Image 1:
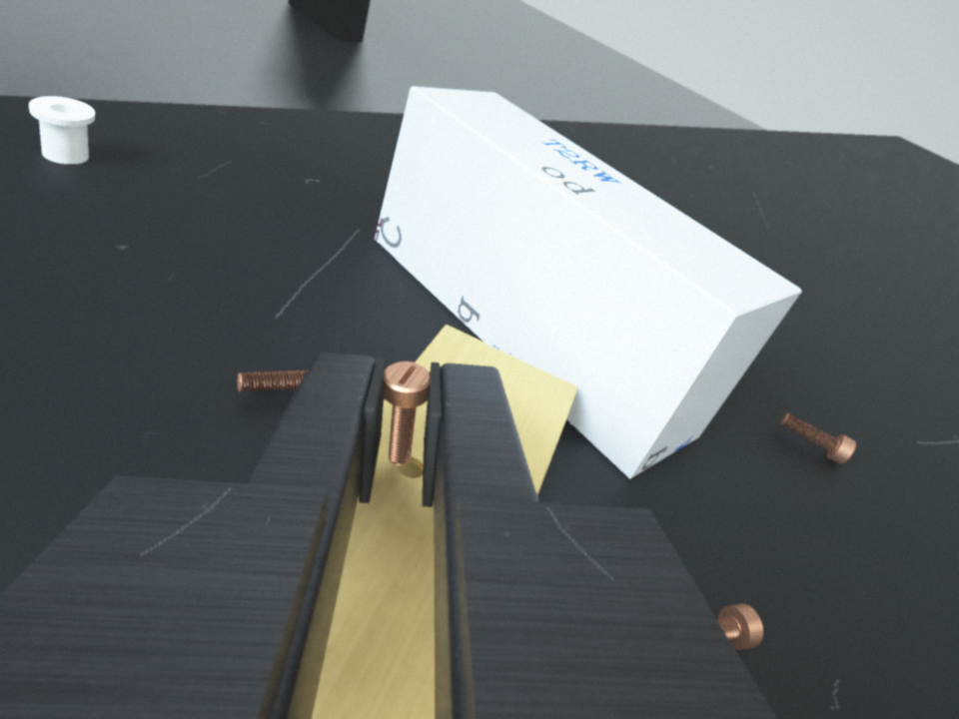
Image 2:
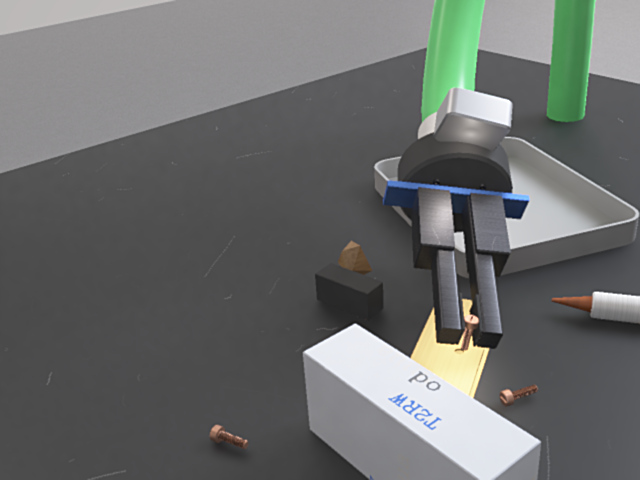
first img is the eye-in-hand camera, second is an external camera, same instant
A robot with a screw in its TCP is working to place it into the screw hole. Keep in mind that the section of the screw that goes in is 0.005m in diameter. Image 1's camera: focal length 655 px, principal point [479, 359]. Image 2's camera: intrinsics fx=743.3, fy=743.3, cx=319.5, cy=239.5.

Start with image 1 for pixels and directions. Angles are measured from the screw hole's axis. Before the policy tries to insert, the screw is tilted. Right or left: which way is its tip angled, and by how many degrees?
Right, 9.0 degrees

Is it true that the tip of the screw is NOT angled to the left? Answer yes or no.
yes

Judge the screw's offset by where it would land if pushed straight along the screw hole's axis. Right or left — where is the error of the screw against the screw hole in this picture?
Left
